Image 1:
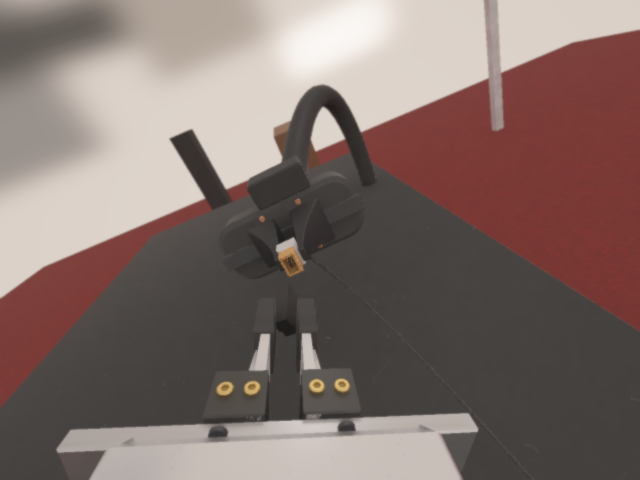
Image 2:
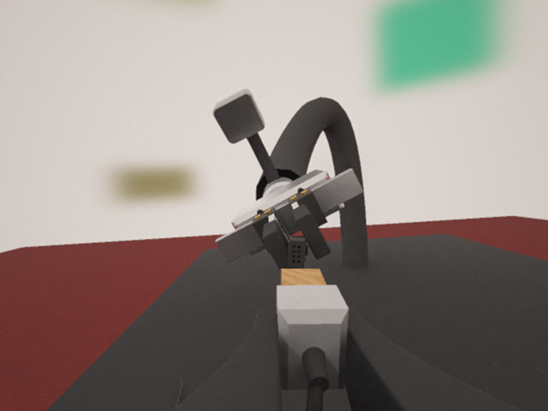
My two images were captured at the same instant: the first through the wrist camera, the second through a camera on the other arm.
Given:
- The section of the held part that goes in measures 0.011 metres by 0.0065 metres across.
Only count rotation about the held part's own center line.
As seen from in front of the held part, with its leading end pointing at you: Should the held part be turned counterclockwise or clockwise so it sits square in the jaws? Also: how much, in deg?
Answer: counterclockwise, 30°
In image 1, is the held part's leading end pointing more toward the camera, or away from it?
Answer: away
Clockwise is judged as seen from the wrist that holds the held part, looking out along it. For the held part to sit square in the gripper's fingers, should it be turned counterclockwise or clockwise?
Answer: clockwise
